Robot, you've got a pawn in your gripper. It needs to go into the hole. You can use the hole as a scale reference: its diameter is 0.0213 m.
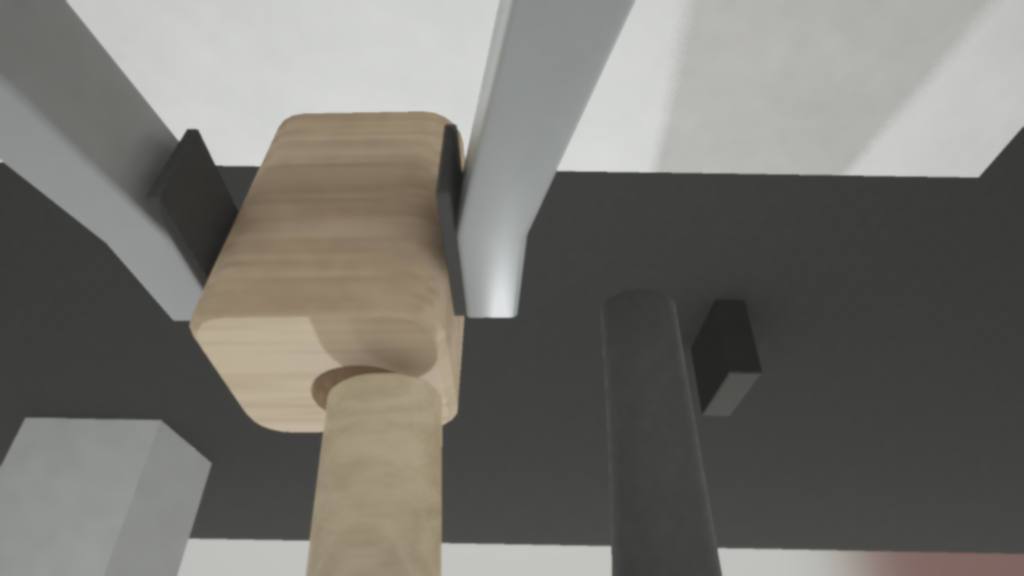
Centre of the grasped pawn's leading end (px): (385, 398)
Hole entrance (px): (368, 397)
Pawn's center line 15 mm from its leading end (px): (380, 483)
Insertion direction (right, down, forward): [0.00, -0.75, 0.67]
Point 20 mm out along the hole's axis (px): (348, 500)
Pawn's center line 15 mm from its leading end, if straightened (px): (372, 480)
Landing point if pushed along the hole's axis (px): (389, 374)
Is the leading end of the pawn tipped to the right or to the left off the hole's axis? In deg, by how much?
5.3° left
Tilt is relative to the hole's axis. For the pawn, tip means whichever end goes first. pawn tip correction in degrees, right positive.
5.3
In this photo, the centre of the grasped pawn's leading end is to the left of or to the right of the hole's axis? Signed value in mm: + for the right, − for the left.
+3.1
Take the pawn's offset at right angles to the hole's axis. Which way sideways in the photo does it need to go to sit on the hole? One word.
left
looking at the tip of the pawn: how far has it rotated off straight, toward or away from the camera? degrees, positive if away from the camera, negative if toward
-4.2°
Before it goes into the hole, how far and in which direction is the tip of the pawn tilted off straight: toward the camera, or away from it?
4.2° toward the camera
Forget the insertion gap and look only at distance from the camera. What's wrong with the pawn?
Too close to the camera.
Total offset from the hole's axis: 9.5 mm
